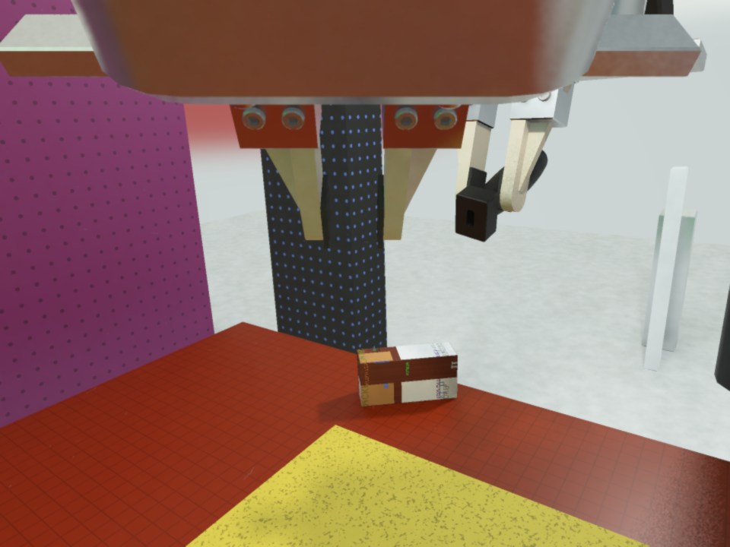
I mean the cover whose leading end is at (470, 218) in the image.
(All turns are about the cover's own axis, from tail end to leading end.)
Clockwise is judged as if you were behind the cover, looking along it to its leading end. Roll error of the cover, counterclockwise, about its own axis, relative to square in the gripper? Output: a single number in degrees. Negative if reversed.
11
